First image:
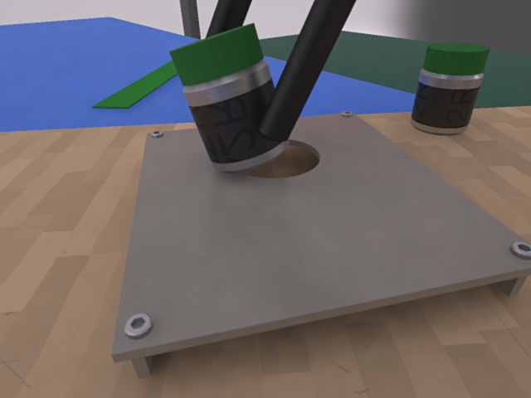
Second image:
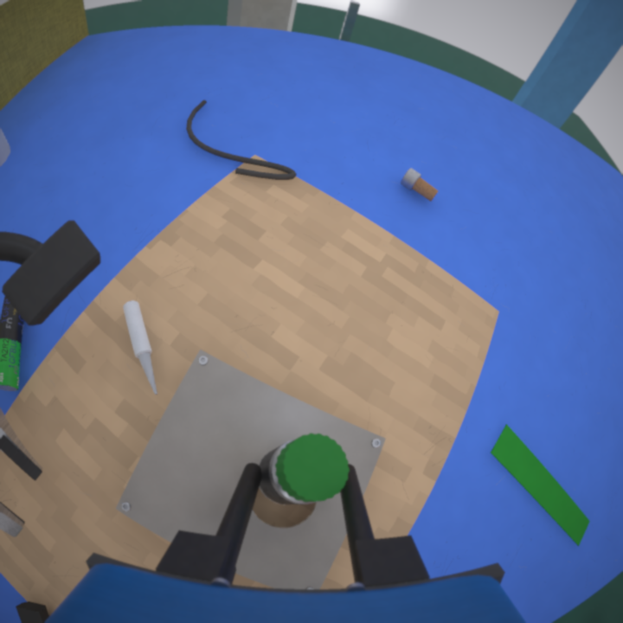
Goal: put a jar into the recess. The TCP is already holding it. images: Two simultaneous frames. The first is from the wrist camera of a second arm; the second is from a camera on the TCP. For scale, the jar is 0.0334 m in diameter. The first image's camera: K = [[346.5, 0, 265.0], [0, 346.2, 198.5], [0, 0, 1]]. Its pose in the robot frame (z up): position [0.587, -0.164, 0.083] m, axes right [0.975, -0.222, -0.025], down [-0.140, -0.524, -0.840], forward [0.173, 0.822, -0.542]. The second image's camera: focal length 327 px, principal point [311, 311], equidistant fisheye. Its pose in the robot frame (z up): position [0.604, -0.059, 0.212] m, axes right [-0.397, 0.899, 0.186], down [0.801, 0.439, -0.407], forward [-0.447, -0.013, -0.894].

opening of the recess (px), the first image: [274, 156]
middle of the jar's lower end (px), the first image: [251, 155]
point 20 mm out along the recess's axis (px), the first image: [274, 112]
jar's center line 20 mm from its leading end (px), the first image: [236, 110]
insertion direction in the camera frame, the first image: [0.02, 0.84, 0.54]
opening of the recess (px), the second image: [283, 496]
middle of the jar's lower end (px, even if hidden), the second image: [284, 476]
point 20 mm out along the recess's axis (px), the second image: [287, 501]
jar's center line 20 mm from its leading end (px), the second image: [296, 473]
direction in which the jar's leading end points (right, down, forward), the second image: [-0.39, 0.53, 0.75]
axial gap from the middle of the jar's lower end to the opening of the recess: 0.004 m
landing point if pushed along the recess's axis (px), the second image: [283, 475]
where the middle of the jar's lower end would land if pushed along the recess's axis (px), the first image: [252, 164]

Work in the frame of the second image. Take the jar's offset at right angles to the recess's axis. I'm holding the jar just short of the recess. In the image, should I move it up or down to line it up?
down

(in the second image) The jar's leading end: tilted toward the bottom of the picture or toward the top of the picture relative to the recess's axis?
down

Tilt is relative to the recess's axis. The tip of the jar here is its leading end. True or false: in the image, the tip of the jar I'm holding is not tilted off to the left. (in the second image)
False

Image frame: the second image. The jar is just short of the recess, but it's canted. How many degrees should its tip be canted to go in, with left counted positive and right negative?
-12.2°

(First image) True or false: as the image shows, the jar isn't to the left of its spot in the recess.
False

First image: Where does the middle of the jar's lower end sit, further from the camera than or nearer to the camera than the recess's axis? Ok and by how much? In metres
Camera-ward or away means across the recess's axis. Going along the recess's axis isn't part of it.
nearer, 0.007 m
